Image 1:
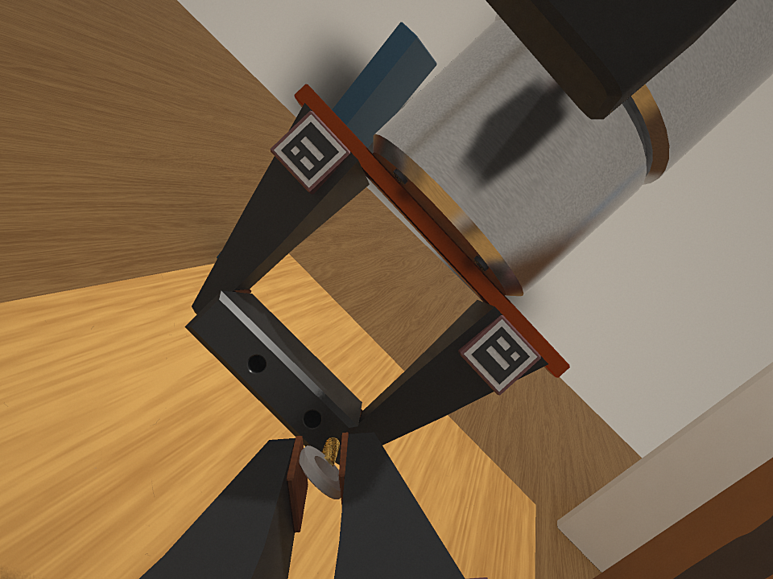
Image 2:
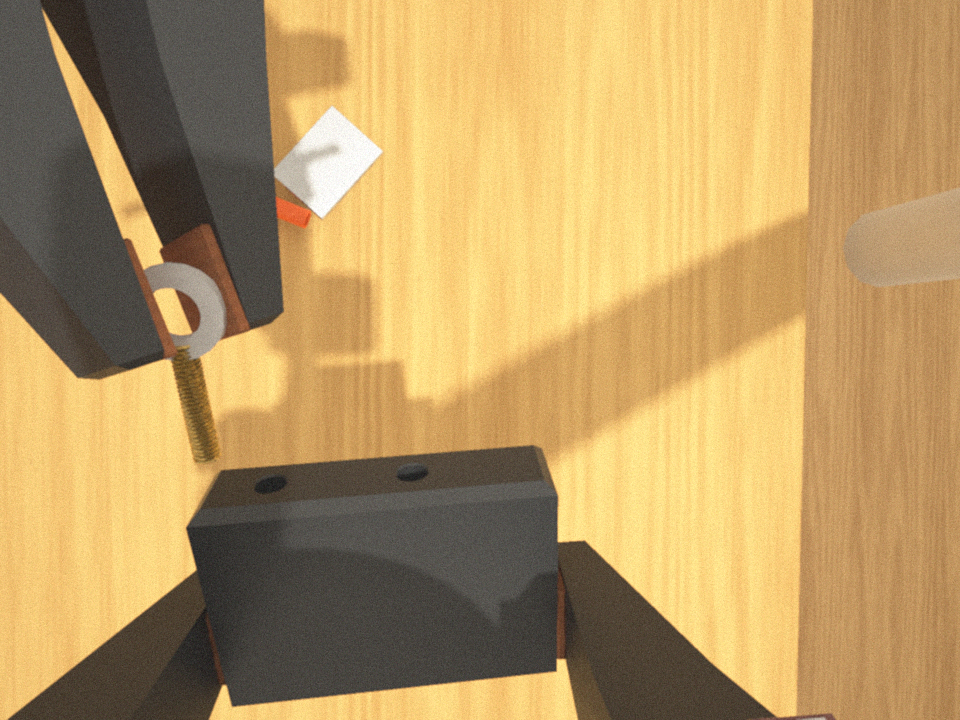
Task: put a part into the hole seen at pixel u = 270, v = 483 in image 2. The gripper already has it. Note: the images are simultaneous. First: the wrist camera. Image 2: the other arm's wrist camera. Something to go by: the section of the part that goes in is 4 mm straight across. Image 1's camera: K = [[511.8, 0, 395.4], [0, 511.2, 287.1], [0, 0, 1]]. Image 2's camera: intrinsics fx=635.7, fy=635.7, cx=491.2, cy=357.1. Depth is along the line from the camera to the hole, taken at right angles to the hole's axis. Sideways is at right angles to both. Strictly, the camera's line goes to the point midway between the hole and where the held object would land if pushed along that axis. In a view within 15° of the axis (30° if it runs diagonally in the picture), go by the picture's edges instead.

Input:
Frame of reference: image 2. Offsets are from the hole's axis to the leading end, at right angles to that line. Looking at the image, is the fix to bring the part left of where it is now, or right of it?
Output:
The fix is to bring it right.

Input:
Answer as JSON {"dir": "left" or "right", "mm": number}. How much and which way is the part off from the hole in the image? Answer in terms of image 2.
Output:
{"dir": "left", "mm": 8.0}
